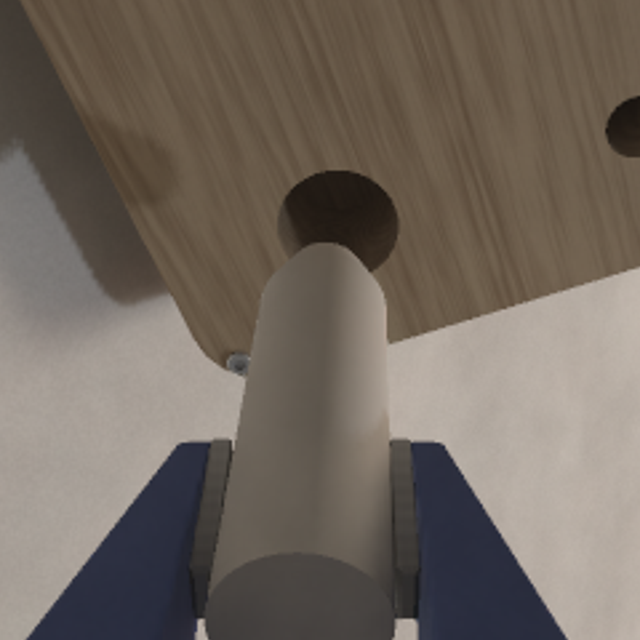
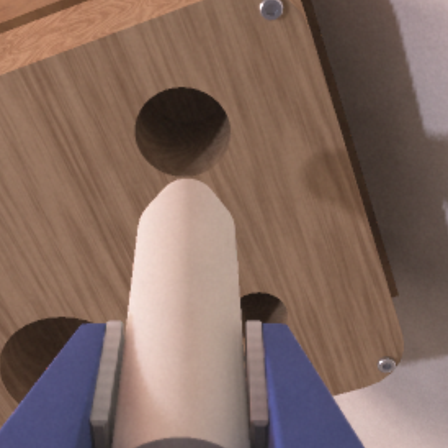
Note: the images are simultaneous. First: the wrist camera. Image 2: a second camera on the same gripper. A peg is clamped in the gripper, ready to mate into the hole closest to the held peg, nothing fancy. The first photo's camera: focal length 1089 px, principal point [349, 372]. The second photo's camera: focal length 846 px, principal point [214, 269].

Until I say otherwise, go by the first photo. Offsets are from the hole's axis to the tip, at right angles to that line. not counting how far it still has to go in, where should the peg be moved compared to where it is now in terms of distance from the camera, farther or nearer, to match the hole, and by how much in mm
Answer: farther, 3.4 mm
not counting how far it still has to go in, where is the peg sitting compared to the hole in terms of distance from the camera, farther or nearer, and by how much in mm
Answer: nearer, 3.4 mm
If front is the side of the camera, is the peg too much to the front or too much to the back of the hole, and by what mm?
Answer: Too much to the front, 3.4 mm.
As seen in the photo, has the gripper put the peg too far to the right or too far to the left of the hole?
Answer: It has put it too far to the left.
